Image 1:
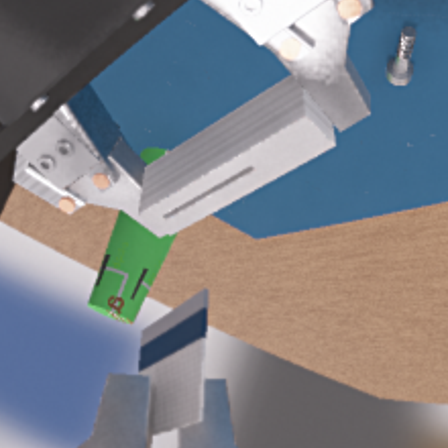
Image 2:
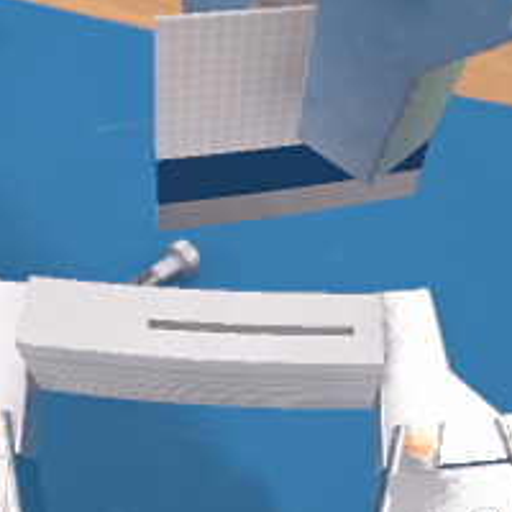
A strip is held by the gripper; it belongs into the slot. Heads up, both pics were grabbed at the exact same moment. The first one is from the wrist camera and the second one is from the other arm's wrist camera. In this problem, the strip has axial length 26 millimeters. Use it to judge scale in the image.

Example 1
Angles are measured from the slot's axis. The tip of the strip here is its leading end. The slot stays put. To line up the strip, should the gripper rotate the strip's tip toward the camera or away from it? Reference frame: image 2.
Rotate the tip 5° away from the camera.

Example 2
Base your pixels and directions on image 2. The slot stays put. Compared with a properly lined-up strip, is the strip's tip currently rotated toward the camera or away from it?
The tip is rotated 5° toward the camera.

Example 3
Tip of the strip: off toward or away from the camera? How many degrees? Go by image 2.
Toward, 5°

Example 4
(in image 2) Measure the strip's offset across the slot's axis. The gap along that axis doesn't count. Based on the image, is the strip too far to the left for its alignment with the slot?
No

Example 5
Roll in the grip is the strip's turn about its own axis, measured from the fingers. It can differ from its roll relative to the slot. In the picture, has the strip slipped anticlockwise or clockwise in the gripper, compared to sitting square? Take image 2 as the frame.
clockwise

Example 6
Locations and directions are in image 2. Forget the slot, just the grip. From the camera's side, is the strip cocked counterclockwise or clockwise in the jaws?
clockwise

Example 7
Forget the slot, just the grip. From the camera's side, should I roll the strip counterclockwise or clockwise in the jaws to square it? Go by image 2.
counterclockwise

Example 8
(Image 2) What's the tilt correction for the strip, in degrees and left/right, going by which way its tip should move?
5° right

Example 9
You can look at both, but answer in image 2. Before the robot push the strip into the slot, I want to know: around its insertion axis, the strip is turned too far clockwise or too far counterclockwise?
Too far counterclockwise

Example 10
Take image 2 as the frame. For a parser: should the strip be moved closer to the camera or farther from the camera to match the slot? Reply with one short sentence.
It should be moved farther from the camera.

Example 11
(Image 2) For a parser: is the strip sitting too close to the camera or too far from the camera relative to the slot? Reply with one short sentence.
It is too close to the camera.
